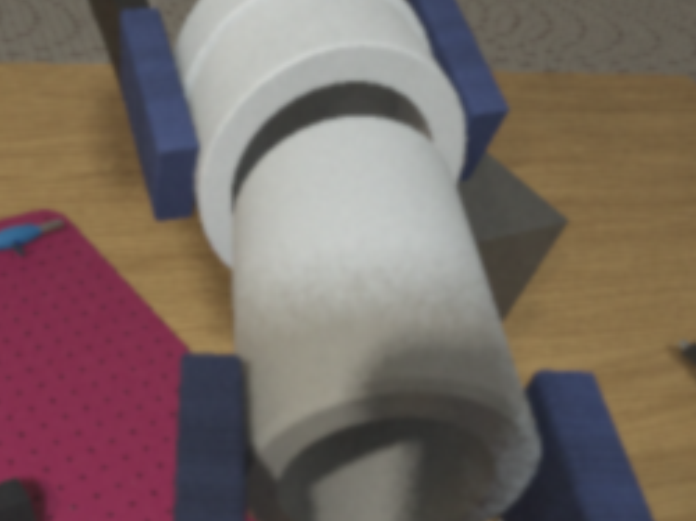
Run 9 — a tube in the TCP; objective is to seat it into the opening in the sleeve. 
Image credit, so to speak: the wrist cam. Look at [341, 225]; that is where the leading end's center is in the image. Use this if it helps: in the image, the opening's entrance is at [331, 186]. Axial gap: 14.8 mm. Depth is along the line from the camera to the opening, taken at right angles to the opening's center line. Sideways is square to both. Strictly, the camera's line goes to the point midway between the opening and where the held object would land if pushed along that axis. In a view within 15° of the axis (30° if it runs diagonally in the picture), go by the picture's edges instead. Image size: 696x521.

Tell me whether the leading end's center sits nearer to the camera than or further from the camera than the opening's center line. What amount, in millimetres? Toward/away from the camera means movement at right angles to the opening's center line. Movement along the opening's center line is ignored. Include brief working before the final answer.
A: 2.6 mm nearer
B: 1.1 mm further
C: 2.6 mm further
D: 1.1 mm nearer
Leading end at [341, 225], opening at [331, 186]
Gap along the axis ≈ 14.8 mm
Pushed straight in, it lands at [322, 178]
Its miss has a component of 11.5 px nearer to the camera
Scale that way ≈ 4.45 px/mm
Offset = 11.5 / 4.45 = 2.6 mm
Answer: A
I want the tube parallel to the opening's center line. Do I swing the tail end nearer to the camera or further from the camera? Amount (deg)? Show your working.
If it were straight, the tube would be seen about 39° from end-on
It's seen about 36° from end-on
Its tail end leans 39 - 36 = 3° nearer to the camera, so its leading end points further from the camera
Answer: further, 3 degrees
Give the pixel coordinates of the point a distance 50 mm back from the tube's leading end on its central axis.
[376, 444]
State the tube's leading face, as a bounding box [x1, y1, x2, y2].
[231, 117, 455, 310]
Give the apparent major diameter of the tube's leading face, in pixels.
230 px
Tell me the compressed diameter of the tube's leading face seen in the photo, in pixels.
186 px
